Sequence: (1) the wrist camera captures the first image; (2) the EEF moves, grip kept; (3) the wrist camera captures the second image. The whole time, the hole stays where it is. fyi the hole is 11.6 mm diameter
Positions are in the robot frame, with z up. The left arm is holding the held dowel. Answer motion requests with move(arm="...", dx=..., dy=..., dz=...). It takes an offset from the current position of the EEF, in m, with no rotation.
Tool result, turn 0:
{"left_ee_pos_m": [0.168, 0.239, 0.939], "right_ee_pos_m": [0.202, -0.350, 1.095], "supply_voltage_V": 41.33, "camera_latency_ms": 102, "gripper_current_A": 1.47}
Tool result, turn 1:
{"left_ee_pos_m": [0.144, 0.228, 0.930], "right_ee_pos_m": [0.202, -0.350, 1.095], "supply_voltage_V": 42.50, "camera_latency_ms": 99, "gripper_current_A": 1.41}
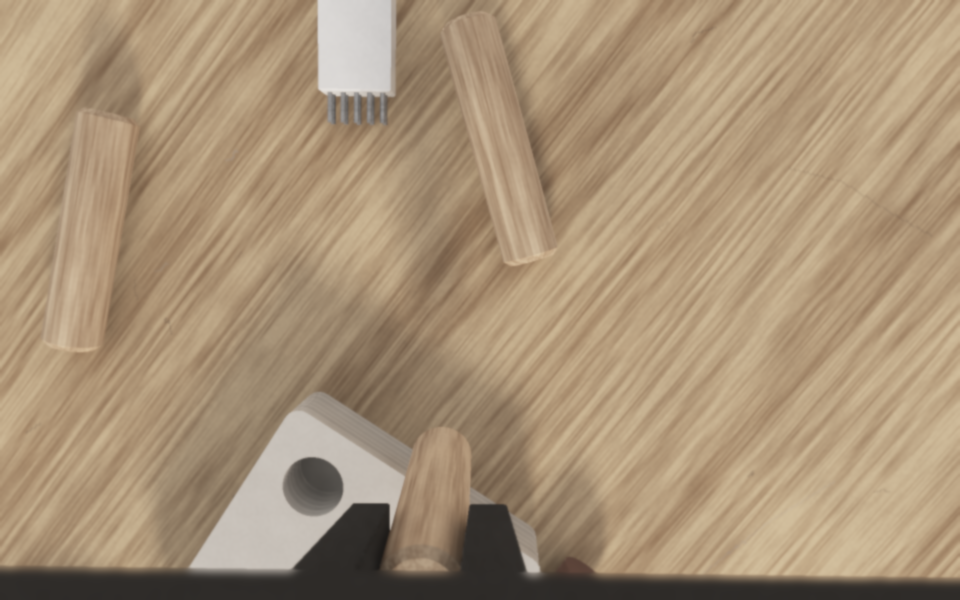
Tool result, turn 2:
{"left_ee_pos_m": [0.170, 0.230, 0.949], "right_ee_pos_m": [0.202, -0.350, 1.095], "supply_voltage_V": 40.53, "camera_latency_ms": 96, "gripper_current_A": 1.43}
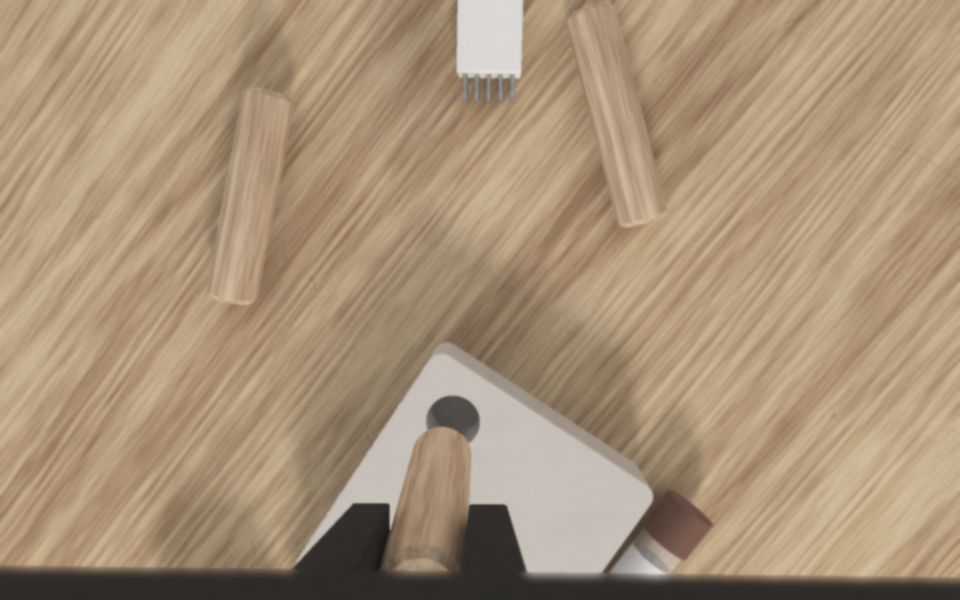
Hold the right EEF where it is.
move(arm="right", dx=0.000, dy=0.000, dz=0.000)

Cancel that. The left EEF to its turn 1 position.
move(arm="left", dx=-0.026, dy=-0.002, dz=-0.019)
